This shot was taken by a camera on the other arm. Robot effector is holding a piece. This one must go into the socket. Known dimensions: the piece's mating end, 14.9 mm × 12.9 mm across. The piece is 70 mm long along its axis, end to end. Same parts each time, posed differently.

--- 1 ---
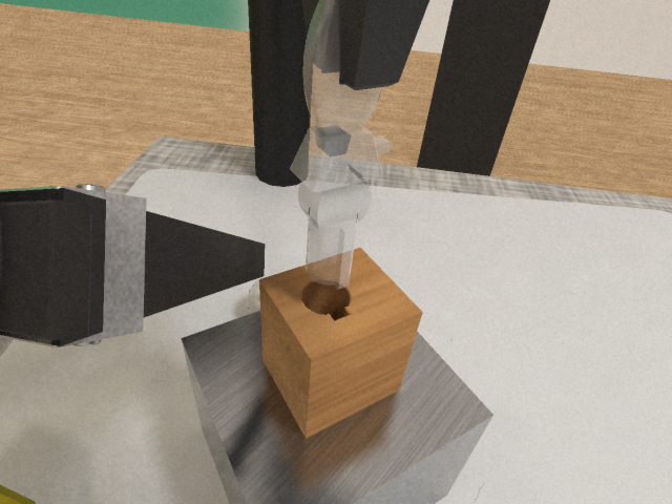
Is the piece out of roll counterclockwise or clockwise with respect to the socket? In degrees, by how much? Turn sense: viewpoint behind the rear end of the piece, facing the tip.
0.0 degrees
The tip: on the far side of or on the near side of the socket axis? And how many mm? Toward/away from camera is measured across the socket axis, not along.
0.0 mm
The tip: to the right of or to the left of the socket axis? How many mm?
0.0 mm
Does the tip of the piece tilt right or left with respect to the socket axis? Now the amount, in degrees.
0.0 degrees
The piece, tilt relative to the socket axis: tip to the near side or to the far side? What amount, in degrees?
0.0 degrees
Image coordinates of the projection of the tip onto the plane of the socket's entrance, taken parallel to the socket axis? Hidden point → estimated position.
(325, 295)
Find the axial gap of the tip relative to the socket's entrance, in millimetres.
10.3

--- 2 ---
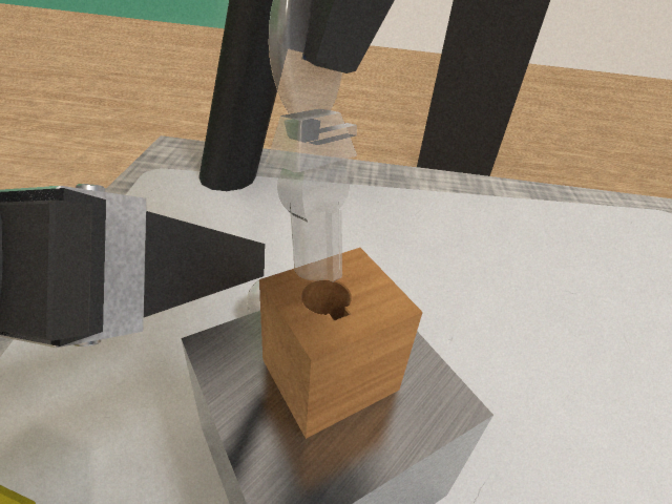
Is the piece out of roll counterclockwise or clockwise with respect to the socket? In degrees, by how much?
11.8 degrees counterclockwise
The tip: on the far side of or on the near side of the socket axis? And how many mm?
1.6 mm to the near side
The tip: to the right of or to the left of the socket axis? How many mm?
3.1 mm left
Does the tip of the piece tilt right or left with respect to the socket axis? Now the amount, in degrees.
5.6 degrees right
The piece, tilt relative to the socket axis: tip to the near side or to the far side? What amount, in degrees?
10.6 degrees to the near side
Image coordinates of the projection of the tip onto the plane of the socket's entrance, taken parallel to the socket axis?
(315, 298)
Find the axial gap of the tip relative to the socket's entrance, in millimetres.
11.8

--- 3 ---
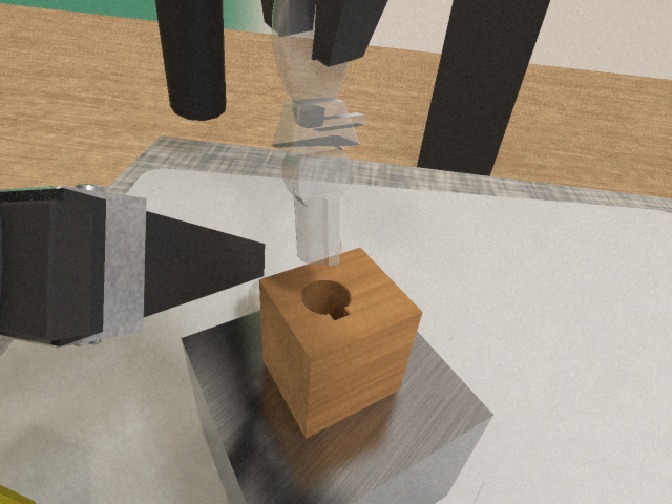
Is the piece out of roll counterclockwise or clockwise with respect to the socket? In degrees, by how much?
1.0 degrees clockwise
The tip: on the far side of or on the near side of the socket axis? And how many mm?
3.5 mm to the far side
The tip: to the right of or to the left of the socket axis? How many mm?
2.8 mm left
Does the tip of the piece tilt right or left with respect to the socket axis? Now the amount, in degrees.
5.4 degrees right
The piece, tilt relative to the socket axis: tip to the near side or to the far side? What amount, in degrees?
10.8 degrees to the near side
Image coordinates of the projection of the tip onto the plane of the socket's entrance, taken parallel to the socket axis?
(317, 287)
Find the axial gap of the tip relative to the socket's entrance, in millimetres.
13.1

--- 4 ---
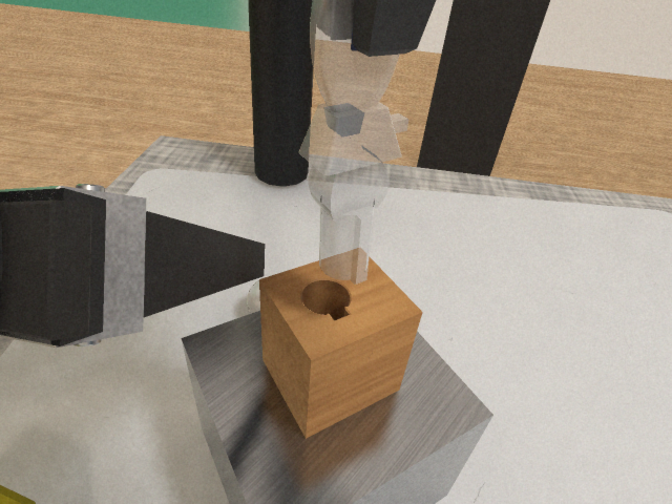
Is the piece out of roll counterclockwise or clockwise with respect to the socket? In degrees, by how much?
0.0 degrees
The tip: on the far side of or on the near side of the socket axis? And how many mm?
5.9 mm to the near side
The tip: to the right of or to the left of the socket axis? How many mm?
4.0 mm right
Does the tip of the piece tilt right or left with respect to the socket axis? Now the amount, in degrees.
2.4 degrees right
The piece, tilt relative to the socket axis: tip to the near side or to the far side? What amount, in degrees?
0.4 degrees to the near side
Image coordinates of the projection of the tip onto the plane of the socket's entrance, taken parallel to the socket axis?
(337, 311)
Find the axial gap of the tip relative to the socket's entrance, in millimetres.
18.1
